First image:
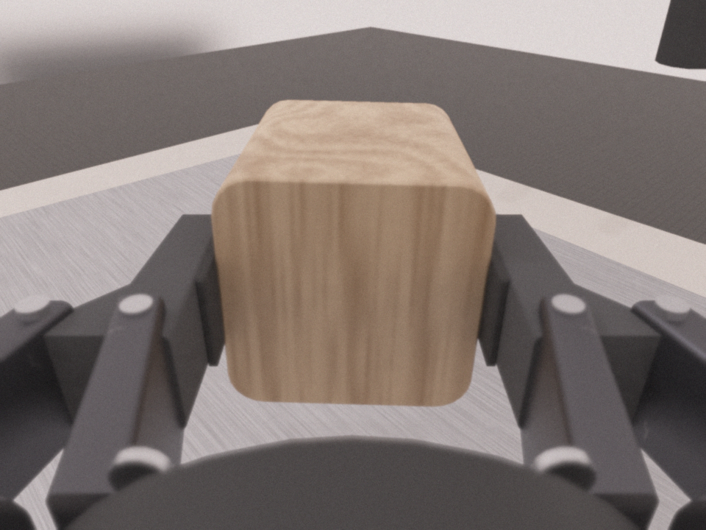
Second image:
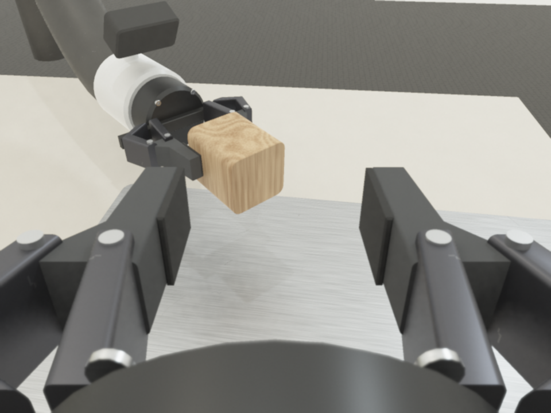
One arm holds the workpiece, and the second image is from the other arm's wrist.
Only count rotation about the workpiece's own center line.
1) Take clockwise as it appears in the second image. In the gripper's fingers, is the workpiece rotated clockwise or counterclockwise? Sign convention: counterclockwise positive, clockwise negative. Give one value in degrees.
1
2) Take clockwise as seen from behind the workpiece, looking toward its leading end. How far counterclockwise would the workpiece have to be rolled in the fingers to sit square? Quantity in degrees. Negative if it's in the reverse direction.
1
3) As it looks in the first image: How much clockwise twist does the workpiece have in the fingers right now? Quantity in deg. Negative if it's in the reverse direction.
1
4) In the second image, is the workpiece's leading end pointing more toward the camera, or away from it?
toward
